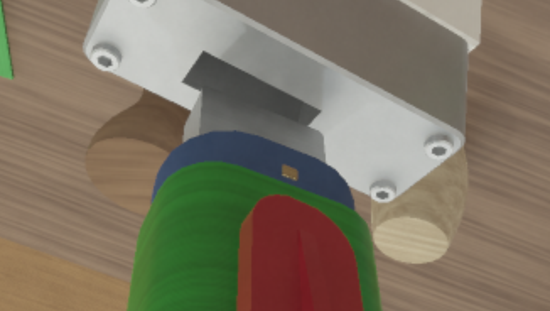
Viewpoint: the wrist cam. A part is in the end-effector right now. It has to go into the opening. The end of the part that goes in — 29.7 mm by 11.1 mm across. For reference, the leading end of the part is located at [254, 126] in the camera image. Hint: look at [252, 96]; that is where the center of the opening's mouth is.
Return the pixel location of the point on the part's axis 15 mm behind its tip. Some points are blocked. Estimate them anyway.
[254, 166]

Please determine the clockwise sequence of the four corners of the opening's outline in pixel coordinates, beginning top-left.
[203, 50], [322, 111], [295, 138], [181, 82]

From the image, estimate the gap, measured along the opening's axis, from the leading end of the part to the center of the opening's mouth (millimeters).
5

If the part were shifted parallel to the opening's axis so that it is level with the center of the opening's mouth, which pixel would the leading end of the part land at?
[257, 110]

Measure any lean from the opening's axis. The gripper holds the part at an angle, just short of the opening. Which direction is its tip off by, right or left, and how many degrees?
Left, 6 degrees

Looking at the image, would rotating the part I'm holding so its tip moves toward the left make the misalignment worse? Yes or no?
Yes

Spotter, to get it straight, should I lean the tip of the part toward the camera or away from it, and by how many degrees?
Toward the camera, 16°

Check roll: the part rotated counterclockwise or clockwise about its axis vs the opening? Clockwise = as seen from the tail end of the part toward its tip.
counterclockwise

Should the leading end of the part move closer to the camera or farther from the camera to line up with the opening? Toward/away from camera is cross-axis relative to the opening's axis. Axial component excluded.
closer

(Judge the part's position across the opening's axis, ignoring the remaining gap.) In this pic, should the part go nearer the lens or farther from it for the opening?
Nearer
